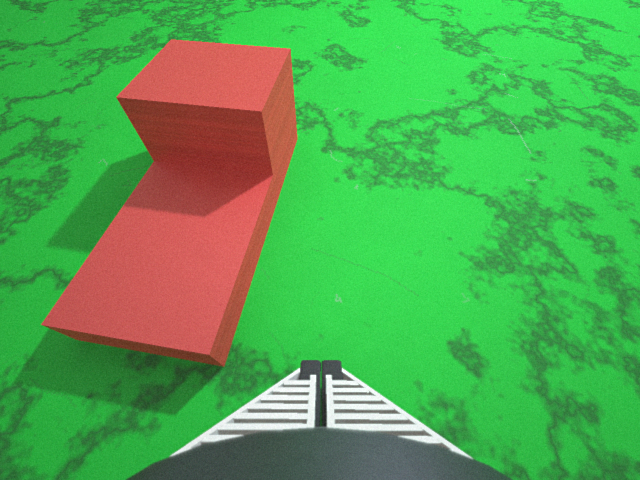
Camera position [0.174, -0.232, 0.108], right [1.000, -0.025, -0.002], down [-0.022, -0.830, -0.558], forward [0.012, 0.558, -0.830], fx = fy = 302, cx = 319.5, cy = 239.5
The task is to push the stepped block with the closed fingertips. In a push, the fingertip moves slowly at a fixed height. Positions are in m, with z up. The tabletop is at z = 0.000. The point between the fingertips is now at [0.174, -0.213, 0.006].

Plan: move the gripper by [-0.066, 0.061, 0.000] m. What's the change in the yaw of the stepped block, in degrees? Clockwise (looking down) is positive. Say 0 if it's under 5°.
44

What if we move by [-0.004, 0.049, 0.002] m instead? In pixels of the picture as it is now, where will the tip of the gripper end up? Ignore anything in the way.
[307, 239]

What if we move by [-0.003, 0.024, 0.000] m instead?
[311, 298]

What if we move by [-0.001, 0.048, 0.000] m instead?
[314, 242]

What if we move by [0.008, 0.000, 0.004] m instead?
[347, 365]

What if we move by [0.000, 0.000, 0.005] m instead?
[322, 366]
